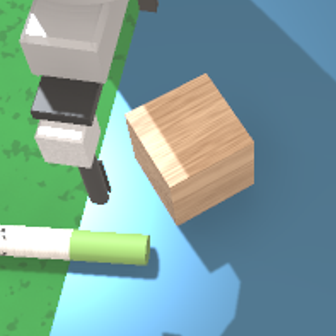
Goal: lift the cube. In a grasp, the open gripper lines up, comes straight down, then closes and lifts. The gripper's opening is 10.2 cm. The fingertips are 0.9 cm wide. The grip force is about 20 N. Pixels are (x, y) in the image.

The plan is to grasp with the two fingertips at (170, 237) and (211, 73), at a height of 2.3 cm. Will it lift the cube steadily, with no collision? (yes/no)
yes
